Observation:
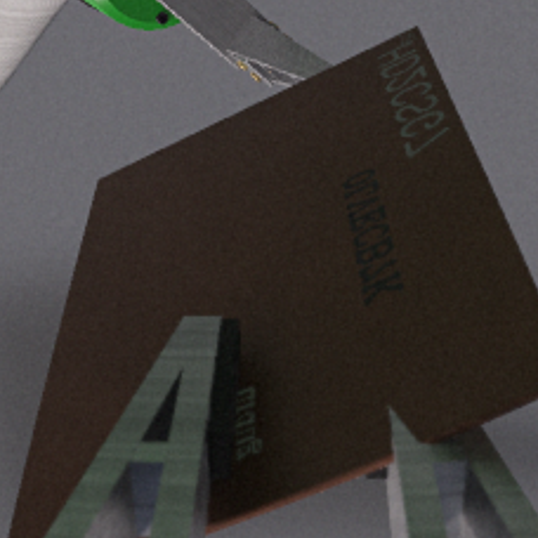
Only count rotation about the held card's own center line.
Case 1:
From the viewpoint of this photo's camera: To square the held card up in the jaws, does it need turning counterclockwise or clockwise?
clockwise

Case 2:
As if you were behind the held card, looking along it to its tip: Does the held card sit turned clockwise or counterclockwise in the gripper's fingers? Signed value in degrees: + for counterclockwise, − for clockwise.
26.6

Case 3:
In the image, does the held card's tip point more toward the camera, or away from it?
away
